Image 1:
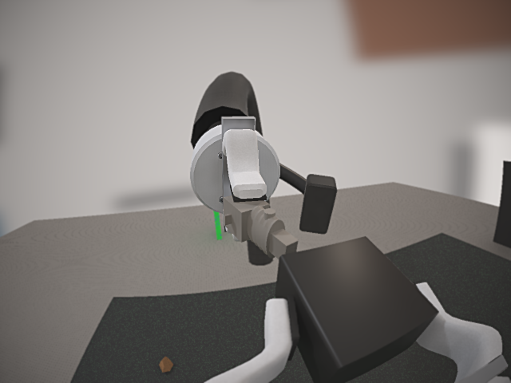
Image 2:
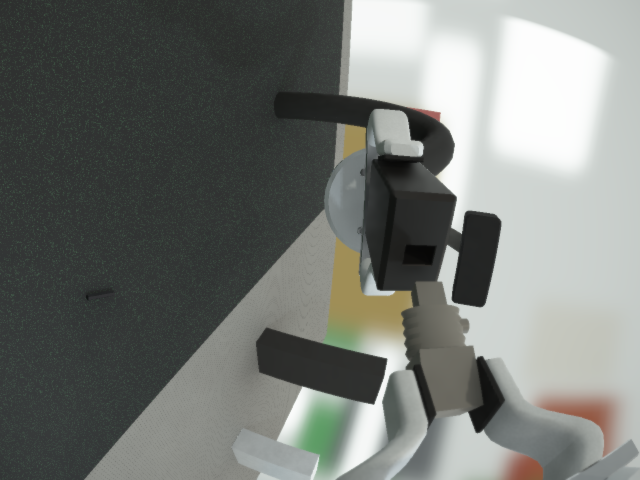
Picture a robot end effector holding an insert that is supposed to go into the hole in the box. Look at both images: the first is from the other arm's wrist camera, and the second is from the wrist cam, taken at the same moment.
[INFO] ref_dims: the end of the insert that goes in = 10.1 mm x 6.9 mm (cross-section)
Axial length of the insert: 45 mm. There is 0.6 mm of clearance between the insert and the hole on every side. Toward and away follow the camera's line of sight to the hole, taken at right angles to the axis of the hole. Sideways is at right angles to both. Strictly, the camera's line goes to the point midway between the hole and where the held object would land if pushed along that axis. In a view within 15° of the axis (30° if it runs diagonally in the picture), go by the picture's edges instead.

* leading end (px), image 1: (291, 252)
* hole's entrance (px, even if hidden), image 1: (315, 263)
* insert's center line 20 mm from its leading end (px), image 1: (263, 229)
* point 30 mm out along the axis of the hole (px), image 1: (289, 225)
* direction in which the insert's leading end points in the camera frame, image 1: [0.55, 0.35, -0.76]
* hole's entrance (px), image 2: (419, 255)
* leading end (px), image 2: (426, 286)
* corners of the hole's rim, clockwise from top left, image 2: (406, 245), (435, 246), (431, 265), (402, 264)
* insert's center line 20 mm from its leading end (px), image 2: (435, 338)
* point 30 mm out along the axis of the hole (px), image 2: (444, 311)
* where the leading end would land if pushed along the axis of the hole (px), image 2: (421, 275)
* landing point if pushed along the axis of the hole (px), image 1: (297, 263)

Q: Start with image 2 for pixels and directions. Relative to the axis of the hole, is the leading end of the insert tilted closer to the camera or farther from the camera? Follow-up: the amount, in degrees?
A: 17 deg closer

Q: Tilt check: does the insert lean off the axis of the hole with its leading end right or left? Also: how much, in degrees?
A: 10 deg right

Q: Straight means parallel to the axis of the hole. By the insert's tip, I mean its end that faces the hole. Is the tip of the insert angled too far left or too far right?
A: Too far right

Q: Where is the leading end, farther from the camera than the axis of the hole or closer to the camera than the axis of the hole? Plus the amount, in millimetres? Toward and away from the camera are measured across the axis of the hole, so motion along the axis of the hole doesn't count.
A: 9 mm farther

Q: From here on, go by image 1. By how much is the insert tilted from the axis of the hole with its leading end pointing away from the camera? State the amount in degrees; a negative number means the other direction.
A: +10

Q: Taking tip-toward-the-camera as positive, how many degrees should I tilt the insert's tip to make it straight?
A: 10 degrees

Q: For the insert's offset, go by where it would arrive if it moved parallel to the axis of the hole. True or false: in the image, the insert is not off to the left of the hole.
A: False
